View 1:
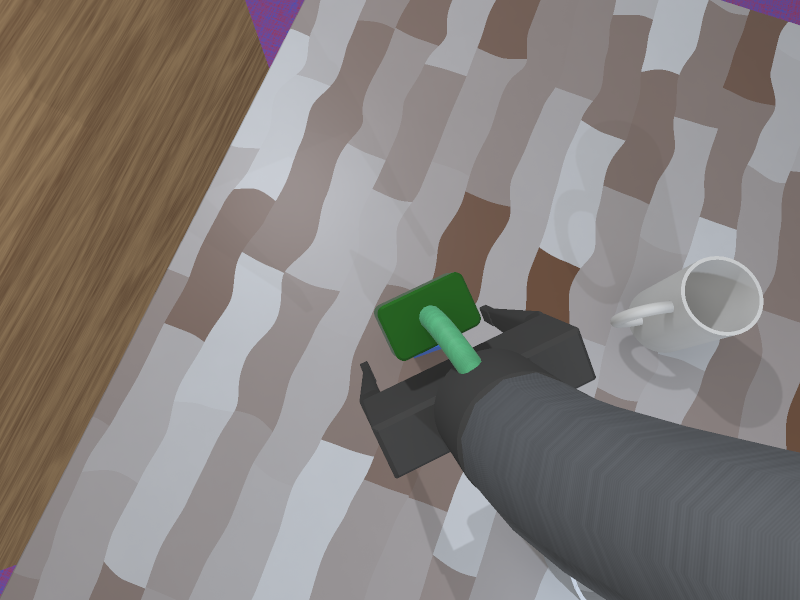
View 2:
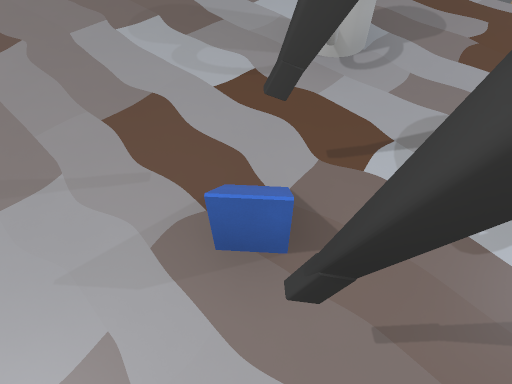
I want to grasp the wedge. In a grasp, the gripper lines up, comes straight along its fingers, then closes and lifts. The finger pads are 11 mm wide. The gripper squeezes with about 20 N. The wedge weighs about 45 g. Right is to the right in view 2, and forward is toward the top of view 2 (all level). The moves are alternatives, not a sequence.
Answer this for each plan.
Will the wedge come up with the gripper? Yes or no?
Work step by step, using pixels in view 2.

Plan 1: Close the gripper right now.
Open fingertips: (274, 98) and (300, 282)
Their height above the table: 56 mm
Way in: clear.
Between the pads: nothing. They close 6 mm short of it.
Answer: No

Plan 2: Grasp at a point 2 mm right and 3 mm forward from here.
Open fingertips: (277, 94) and (304, 274)
Their height above the table: 57 mm
Way in: clear.
Between the pads: nothing. They close 6 mm short of it.
Answer: No
